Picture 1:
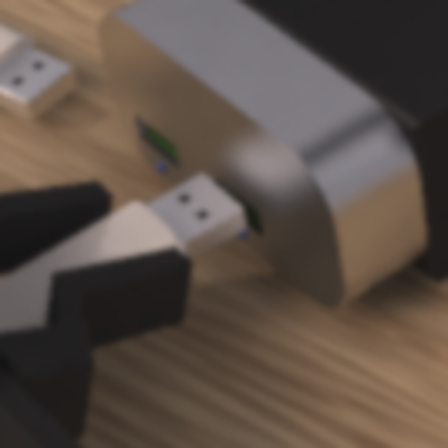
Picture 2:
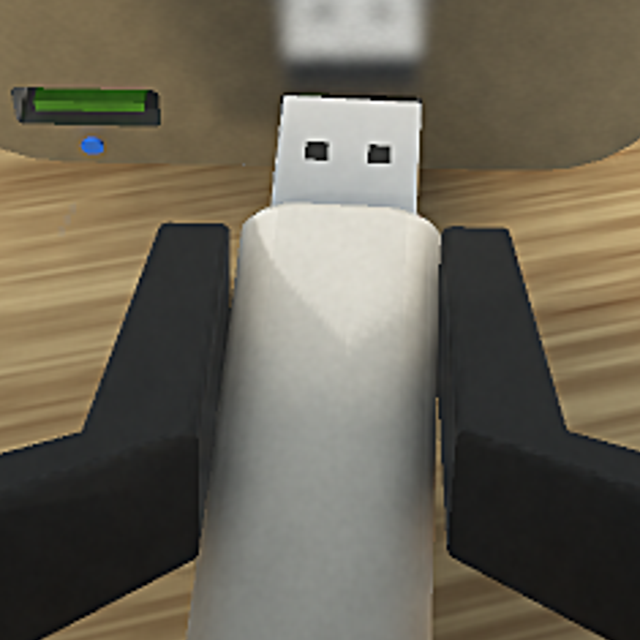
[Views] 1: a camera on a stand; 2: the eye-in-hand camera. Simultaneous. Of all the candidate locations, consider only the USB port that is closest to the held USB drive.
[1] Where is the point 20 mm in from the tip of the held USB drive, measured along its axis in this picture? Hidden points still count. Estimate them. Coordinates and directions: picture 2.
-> (335, 321)
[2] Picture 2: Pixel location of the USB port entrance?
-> (351, 113)
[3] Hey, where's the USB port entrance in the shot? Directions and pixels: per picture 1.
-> (238, 207)
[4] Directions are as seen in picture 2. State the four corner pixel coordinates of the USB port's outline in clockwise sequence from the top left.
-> (280, 93), (422, 96), (419, 132), (280, 129)
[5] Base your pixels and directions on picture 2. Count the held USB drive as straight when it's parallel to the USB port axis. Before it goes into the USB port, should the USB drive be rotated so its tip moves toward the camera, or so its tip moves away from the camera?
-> It should be rotated so its tip moves away from the camera.
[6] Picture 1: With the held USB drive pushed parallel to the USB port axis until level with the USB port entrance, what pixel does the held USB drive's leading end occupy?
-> (236, 193)
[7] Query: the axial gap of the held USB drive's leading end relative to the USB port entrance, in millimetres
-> 2
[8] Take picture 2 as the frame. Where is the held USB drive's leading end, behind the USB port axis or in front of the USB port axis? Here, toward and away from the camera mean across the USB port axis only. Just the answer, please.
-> in front
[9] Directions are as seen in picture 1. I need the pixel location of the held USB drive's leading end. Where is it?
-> (225, 199)
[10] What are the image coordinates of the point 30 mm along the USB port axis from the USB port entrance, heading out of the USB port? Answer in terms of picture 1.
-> (85, 296)
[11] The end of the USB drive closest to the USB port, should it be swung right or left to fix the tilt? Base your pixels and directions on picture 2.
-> It should be swung left.
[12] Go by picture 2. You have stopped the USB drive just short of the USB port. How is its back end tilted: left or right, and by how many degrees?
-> Left, 2.3°
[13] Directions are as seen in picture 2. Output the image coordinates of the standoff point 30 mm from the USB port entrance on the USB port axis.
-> (340, 428)
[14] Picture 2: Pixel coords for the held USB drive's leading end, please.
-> (352, 112)
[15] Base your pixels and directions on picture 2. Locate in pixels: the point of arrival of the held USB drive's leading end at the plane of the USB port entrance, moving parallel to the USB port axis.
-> (352, 92)
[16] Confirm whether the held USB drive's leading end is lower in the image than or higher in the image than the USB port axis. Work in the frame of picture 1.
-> higher
